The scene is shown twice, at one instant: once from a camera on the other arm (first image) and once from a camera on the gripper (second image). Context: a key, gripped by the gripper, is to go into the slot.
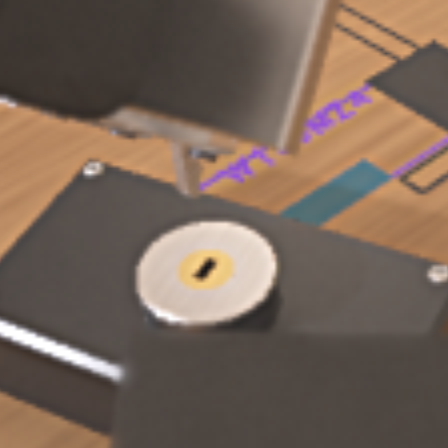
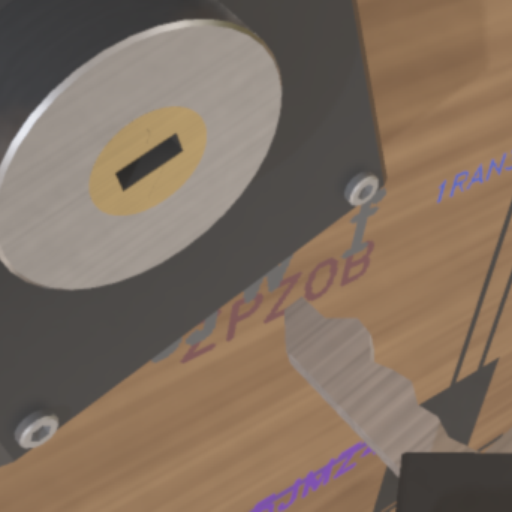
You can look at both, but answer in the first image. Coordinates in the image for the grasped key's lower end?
(193, 193)
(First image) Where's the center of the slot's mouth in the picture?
(206, 269)
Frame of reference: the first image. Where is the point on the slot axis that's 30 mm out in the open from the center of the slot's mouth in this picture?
(187, 160)
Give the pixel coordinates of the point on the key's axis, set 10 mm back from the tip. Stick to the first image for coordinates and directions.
(186, 154)
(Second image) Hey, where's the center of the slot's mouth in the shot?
(149, 161)
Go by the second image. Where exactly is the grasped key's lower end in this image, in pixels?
(295, 310)
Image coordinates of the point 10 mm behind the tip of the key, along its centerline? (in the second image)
(372, 389)
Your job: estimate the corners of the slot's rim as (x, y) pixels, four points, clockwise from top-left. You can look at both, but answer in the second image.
(114, 172), (176, 131), (183, 150), (122, 191)
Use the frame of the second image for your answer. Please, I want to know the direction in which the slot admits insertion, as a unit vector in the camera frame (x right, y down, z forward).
[-0.70, -0.56, 0.44]
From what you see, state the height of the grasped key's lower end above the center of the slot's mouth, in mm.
21 mm
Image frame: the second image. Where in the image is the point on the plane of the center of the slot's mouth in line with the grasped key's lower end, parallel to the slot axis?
(149, 162)
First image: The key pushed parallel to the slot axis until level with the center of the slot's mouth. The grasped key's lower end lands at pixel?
(206, 269)
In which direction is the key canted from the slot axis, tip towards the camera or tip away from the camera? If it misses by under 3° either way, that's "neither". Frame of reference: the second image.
neither
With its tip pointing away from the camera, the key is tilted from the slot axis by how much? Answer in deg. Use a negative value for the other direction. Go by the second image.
0
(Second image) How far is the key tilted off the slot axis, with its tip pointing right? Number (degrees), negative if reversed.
0
